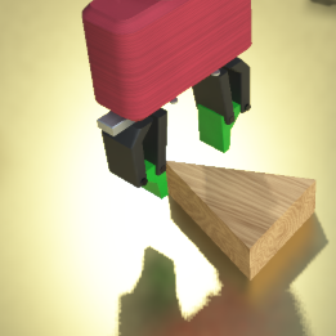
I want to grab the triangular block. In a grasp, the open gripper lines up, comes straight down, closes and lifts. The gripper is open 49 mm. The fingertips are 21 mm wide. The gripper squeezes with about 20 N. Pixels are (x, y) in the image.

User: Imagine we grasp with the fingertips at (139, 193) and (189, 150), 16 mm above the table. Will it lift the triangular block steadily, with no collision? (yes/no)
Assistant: yes
